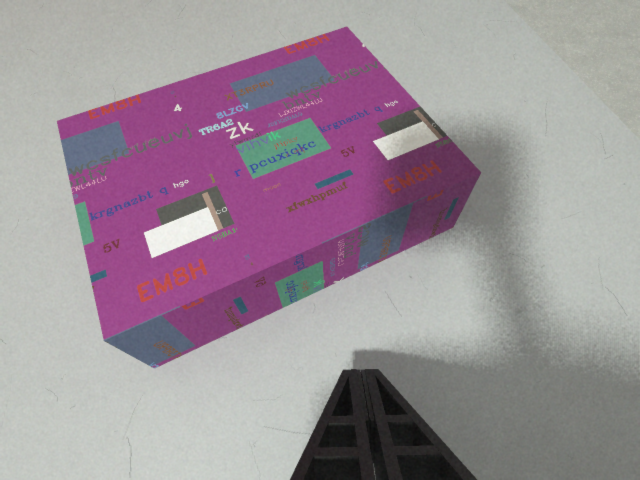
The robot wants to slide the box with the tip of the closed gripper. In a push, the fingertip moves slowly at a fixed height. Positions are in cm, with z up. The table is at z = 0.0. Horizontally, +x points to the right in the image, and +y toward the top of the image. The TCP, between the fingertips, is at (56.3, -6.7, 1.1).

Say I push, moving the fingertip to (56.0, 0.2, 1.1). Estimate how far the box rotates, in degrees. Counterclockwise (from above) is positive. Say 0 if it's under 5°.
17

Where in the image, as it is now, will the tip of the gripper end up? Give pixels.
(344, 213)

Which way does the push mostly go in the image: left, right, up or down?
up

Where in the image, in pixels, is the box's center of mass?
(262, 176)

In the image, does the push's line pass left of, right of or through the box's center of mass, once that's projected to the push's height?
Right of it

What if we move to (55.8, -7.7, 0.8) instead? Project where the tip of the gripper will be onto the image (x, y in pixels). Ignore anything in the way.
(346, 422)

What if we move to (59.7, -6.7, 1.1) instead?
(465, 387)
